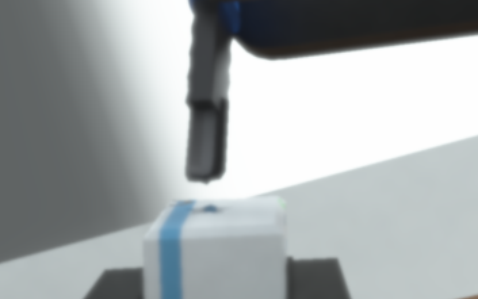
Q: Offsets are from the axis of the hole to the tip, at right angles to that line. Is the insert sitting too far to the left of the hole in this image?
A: Yes
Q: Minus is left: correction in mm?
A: 0.6 mm
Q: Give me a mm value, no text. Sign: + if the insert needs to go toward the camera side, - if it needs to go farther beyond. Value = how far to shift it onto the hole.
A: -3.2
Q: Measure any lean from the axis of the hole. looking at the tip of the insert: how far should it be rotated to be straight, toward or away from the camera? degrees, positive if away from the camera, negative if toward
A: +32°
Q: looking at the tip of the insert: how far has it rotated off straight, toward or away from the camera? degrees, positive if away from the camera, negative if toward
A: -32°
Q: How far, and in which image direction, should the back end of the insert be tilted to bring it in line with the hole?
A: 5° to the left
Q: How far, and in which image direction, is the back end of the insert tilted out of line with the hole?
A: 5° to the right
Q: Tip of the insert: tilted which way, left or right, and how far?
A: 5° to the left
